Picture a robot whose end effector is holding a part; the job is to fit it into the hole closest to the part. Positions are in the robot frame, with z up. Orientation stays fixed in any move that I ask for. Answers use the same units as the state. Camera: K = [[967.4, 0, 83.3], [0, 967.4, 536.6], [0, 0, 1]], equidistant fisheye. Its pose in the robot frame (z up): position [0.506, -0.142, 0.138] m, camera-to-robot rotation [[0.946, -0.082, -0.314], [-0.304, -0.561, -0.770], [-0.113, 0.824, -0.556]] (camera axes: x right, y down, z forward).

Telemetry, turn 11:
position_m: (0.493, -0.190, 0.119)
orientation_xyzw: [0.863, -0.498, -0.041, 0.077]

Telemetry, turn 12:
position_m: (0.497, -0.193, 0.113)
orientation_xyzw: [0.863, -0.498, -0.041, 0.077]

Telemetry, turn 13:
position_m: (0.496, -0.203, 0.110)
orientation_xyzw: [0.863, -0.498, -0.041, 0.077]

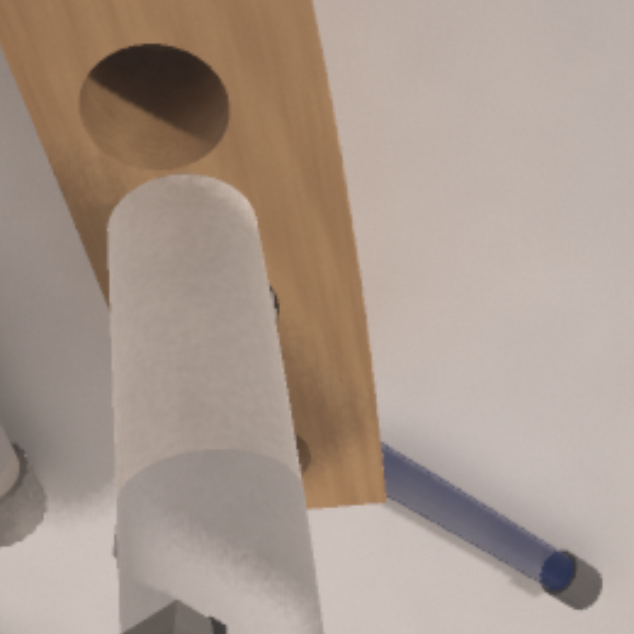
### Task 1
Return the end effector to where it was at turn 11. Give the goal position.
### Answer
(0.493, -0.190, 0.119)

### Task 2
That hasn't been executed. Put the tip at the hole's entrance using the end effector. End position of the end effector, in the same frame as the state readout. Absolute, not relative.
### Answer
(0.494, -0.196, 0.098)
